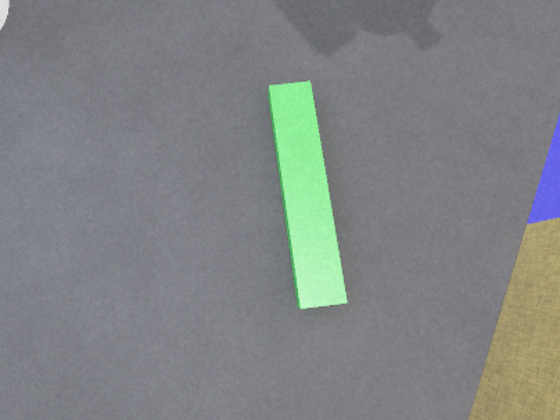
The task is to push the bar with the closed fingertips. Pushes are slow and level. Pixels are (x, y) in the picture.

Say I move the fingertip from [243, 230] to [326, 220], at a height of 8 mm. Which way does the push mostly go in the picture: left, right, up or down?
right

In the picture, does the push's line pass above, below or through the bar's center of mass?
Below it

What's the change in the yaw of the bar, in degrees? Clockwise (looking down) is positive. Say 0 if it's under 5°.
-23
